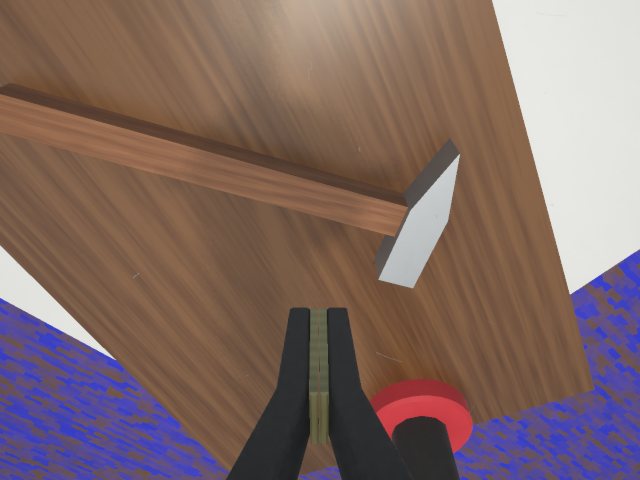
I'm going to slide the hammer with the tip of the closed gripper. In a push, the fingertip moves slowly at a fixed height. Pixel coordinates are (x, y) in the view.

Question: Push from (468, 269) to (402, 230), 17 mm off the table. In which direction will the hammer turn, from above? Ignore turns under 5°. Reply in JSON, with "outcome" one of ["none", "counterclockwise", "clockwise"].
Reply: {"outcome": "none"}
